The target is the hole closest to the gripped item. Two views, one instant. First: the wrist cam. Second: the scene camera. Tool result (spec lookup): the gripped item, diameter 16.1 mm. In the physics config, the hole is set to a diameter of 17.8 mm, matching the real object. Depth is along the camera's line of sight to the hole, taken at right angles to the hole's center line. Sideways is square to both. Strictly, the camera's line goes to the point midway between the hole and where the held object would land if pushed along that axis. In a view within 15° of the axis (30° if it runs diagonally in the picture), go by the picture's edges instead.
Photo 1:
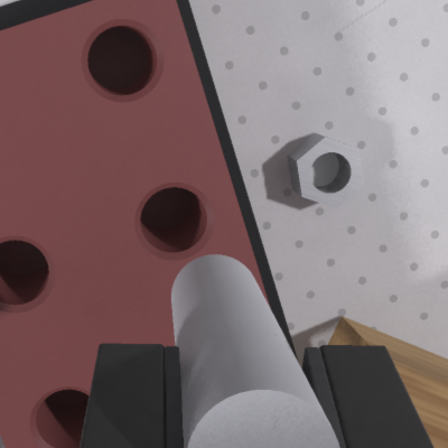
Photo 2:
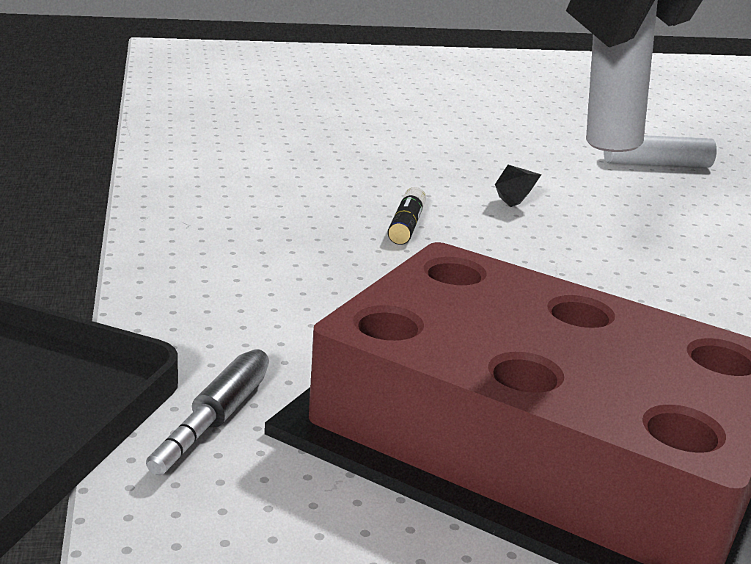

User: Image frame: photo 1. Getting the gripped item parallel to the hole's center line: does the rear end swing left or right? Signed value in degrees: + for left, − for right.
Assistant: -4

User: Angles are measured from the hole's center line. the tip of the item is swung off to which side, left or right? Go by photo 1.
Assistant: right

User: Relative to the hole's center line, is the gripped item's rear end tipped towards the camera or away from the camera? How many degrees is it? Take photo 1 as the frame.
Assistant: 5° towards

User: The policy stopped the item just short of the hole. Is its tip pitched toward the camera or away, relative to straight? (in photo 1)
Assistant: Its tip is pitched away from the camera.

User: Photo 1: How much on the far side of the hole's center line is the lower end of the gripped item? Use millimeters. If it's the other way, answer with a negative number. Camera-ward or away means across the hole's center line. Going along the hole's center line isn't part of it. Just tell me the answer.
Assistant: 0
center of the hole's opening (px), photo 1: [174, 221]
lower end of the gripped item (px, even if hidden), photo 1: [214, 295]
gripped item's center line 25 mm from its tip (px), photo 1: [228, 345]
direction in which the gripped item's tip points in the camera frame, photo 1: [0.05, -0.08, 1.00]
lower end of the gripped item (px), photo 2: [614, 142]
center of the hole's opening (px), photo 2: [581, 310]
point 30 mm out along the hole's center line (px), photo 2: [598, 222]
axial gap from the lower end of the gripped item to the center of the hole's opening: 55 mm
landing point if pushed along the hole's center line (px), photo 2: [581, 310]
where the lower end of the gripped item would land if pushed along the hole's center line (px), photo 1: [175, 222]
